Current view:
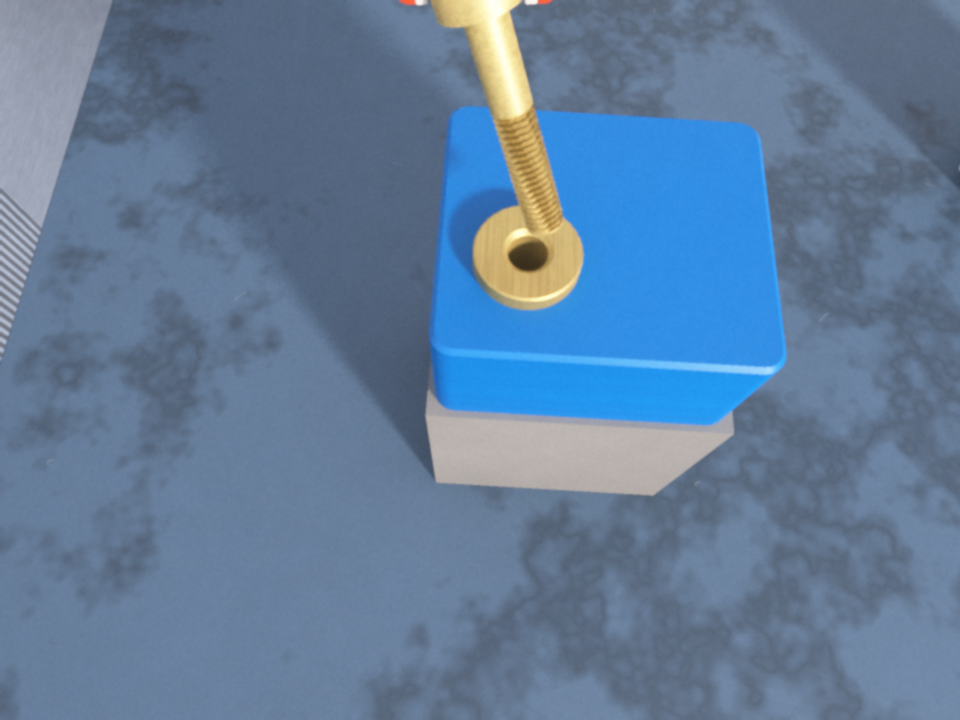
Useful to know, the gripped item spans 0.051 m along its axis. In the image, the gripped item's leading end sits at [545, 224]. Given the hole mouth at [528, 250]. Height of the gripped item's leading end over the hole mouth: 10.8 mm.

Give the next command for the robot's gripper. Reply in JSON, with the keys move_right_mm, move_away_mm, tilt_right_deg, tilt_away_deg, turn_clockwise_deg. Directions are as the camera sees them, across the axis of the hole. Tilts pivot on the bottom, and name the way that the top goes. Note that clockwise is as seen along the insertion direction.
{"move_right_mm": -2.5, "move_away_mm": -0.3, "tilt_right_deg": 22, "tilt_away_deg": -18, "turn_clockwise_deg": 0}
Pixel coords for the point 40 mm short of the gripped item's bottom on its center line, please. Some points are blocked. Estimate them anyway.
[489, 30]
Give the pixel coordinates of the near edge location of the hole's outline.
[524, 268]
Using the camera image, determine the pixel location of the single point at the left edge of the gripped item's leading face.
[527, 226]
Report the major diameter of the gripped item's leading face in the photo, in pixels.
38 px
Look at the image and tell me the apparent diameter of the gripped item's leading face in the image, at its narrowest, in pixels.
22 px
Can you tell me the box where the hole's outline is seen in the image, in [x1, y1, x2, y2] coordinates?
[507, 232, 548, 268]
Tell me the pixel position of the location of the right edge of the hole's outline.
[548, 254]
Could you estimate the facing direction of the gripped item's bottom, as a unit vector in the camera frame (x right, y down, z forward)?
[0.29, 0.66, 0.69]
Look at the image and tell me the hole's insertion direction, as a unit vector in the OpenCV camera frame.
[-0.03, 0.38, 0.93]
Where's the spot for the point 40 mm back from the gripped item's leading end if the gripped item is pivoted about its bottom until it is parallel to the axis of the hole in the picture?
[575, 76]
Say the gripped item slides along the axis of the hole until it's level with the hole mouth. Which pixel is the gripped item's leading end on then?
[539, 251]
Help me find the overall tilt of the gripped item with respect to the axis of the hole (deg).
28°
